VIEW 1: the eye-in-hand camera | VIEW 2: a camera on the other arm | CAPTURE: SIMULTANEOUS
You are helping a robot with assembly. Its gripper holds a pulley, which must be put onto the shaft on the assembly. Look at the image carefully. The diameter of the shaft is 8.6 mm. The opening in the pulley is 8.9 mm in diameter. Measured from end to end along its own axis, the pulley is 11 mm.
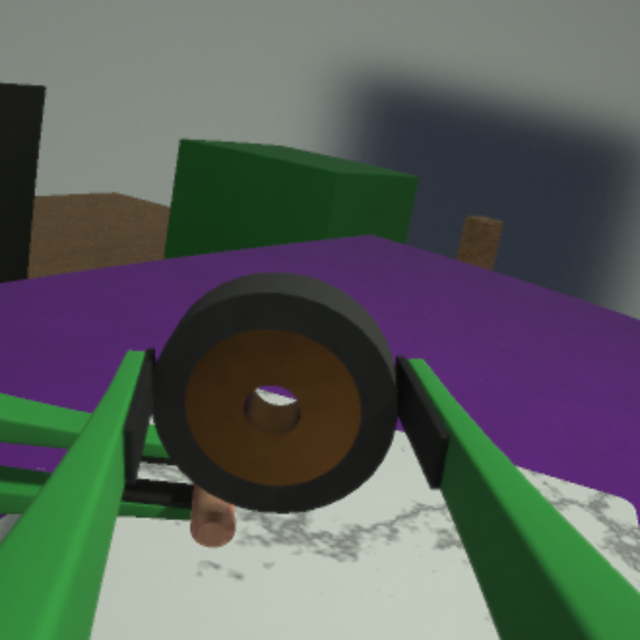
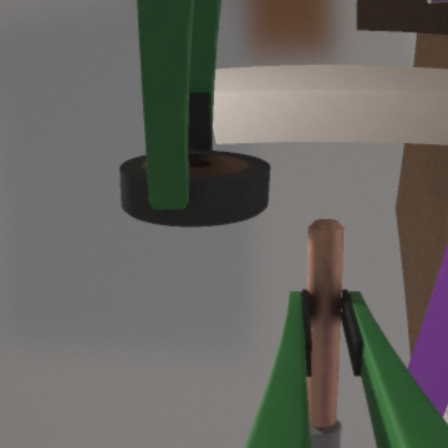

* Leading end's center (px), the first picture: (279, 381)
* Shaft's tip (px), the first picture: (212, 534)
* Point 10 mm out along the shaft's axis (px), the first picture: (211, 565)
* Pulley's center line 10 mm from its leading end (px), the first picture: (272, 409)
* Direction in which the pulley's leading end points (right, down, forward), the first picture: [0.18, -0.42, 0.89]
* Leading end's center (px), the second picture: (194, 203)
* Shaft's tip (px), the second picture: (326, 220)
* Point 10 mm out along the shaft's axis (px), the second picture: (326, 179)
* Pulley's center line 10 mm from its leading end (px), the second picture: (195, 166)
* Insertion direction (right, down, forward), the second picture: [0.00, 0.95, 0.32]
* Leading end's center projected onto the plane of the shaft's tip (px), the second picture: (195, 216)
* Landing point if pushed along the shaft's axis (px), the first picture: (278, 373)
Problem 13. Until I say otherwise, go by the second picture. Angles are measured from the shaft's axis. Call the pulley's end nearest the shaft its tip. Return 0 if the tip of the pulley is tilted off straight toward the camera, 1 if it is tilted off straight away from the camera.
1
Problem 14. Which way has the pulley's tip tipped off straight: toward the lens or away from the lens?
Away from the lens, by 9°.
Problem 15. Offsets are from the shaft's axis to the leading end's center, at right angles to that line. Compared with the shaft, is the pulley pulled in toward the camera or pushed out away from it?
Pushed out
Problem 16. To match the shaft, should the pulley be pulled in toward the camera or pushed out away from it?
Pulled in
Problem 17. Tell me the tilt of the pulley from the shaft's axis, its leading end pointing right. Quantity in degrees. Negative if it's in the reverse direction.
-3
